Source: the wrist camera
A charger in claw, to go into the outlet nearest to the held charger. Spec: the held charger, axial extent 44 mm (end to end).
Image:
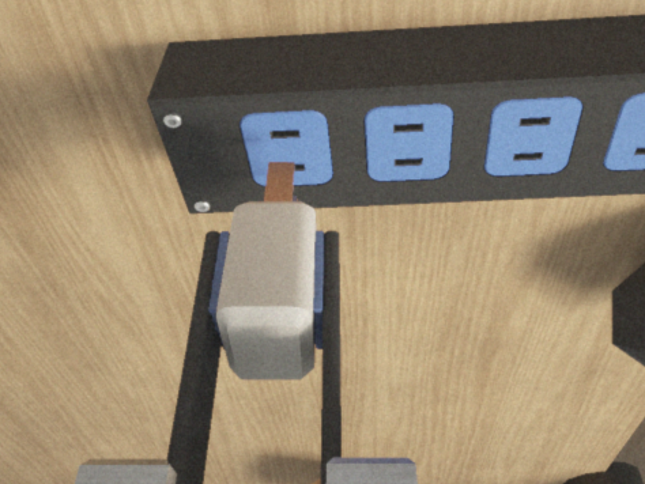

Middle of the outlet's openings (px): [288, 151]
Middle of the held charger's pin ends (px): [283, 180]
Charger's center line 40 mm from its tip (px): [268, 334]
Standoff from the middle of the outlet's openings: 9.1 mm
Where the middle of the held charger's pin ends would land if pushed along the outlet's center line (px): [285, 153]
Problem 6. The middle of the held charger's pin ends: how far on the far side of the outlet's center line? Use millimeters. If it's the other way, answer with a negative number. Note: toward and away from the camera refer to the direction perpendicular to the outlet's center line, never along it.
1.0
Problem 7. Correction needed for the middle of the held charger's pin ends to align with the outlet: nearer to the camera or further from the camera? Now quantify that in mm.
Nearer, 1.0 mm
